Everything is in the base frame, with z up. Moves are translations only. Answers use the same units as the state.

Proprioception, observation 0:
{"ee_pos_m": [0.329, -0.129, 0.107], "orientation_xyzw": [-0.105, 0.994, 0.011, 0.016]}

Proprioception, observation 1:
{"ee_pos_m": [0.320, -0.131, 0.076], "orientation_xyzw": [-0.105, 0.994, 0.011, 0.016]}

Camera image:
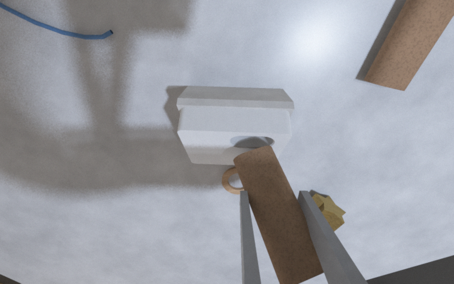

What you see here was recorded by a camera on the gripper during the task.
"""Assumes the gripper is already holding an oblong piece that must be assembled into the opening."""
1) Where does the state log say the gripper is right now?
[0.320, -0.131, 0.076]
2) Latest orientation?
[-0.105, 0.994, 0.011, 0.016]
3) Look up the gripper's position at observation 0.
[0.329, -0.129, 0.107]
